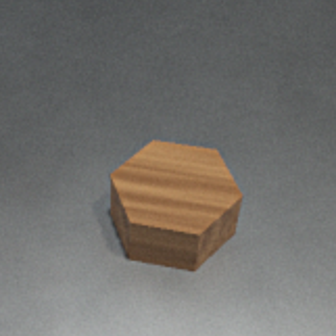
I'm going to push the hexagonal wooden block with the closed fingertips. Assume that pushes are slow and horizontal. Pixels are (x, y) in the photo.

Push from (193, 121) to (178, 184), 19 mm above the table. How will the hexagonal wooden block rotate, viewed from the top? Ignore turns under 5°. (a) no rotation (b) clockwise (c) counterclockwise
a
